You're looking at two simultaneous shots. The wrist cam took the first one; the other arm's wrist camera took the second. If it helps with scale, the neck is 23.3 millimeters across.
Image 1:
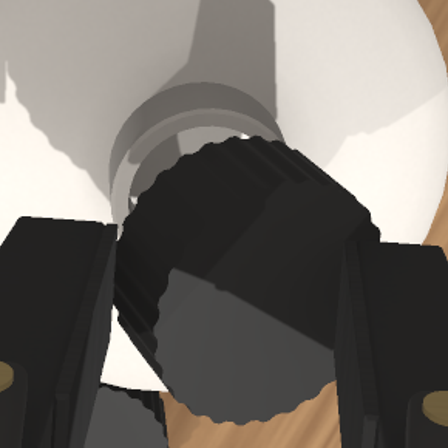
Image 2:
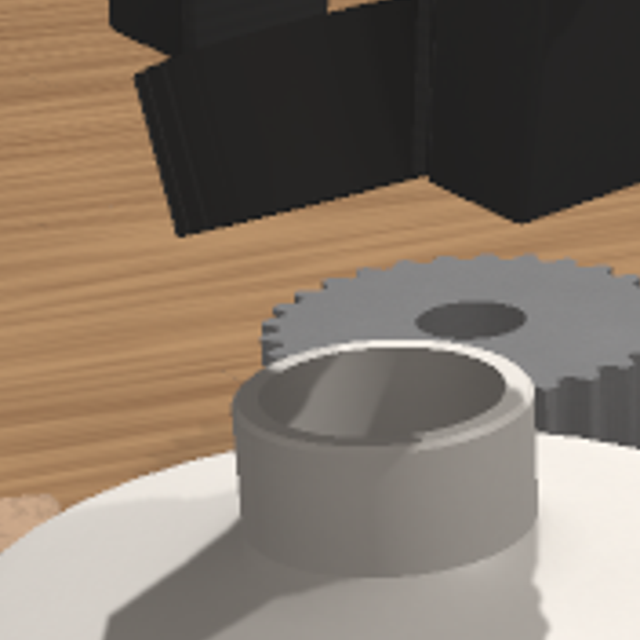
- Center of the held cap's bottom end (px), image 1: (224, 251)
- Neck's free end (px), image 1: (206, 200)
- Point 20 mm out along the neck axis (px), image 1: (224, 275)
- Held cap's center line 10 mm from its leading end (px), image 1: (266, 294)
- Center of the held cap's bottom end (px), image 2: (358, 191)
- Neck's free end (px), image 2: (382, 390)
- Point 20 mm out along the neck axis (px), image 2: (366, 133)
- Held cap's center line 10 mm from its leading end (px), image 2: (322, 57)
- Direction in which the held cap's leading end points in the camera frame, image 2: [0.25, 0.96, 0.15]
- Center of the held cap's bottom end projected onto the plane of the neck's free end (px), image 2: (371, 391)
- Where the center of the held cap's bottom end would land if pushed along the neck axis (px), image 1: (210, 194)

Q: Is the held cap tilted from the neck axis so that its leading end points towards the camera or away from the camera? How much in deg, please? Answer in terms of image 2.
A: Towards, 17°

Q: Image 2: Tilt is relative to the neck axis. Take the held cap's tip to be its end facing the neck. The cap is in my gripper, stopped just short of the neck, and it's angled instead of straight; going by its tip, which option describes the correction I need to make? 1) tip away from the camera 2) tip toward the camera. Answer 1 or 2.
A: 1

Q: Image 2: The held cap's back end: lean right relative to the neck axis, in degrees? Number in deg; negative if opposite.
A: -11

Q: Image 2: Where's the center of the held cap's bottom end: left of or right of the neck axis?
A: Left

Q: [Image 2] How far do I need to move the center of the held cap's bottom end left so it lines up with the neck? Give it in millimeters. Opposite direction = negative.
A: -1
